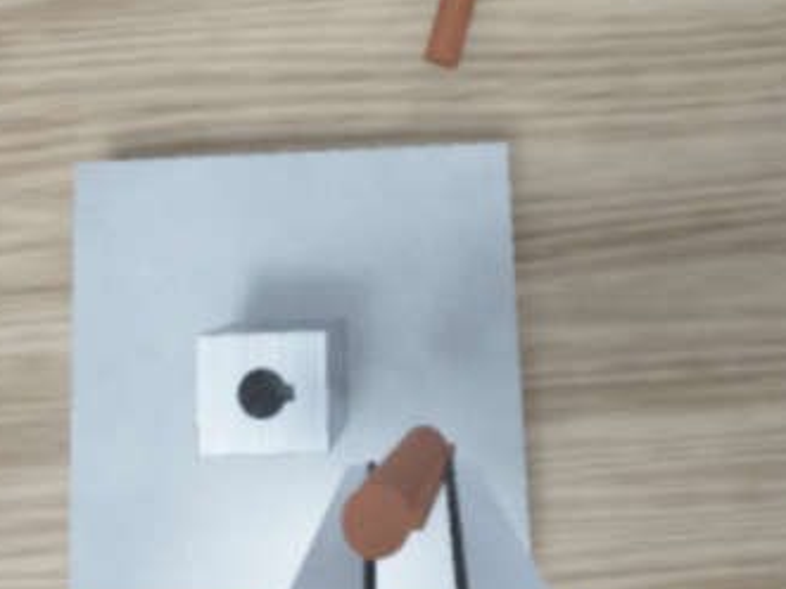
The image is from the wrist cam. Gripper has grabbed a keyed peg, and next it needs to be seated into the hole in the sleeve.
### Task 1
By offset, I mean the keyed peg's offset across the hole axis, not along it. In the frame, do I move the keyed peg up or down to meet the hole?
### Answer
up
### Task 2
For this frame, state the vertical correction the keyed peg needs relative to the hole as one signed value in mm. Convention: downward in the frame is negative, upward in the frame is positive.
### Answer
+9.8 mm
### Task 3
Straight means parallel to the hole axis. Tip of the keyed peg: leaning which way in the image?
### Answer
Right
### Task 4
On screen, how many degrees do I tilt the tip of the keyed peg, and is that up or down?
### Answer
4°, up
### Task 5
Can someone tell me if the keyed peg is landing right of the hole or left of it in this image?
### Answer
It's landing right of it.
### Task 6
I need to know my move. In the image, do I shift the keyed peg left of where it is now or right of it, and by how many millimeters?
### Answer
Left of it, 31.8 mm
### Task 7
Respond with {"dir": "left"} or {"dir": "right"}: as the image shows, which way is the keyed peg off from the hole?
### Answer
{"dir": "right"}
